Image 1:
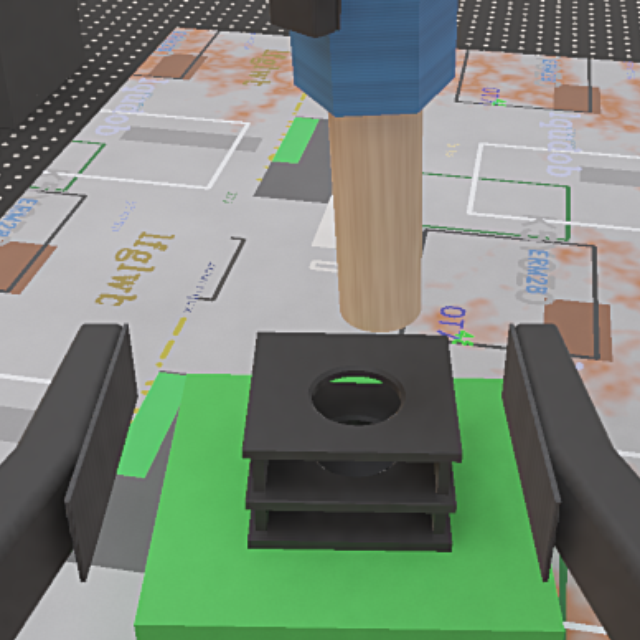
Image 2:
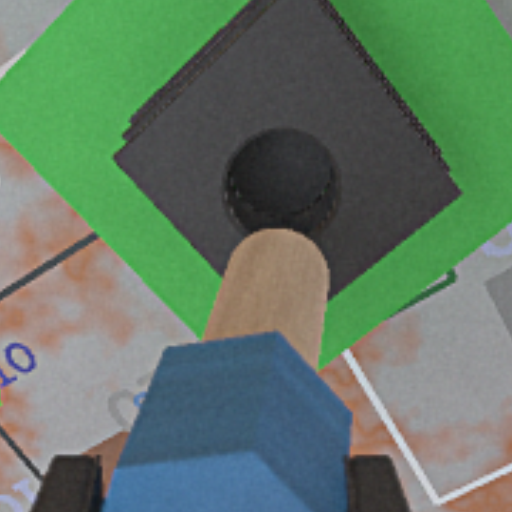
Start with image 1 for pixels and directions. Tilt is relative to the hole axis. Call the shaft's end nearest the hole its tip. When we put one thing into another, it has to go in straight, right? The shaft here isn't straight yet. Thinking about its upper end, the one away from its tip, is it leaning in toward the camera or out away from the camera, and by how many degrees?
In toward the camera, 5 degrees.
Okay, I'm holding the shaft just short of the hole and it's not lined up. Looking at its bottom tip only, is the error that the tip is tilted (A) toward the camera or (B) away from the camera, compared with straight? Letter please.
B
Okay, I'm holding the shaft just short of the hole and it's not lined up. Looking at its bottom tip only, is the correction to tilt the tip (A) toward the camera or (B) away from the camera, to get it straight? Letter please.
A
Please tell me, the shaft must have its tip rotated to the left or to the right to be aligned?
To the left.
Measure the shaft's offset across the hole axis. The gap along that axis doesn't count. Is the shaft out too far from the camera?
No
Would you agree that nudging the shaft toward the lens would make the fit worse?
Yes
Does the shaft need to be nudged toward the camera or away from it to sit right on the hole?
Away from it
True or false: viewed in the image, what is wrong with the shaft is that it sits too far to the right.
True
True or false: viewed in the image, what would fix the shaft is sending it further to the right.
False
